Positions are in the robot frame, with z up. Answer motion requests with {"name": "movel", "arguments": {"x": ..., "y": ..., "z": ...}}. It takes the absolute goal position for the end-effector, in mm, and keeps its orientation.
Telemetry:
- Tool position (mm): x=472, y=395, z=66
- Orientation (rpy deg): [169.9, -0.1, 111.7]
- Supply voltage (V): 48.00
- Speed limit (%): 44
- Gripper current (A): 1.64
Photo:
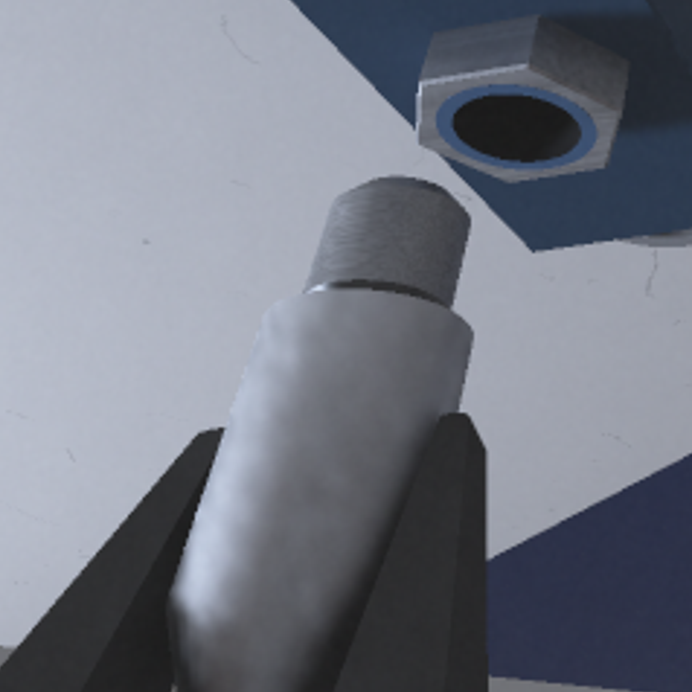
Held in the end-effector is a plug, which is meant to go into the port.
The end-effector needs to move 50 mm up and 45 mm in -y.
{"name": "movel", "arguments": {"x": 472, "y": 350, "z": 116}}
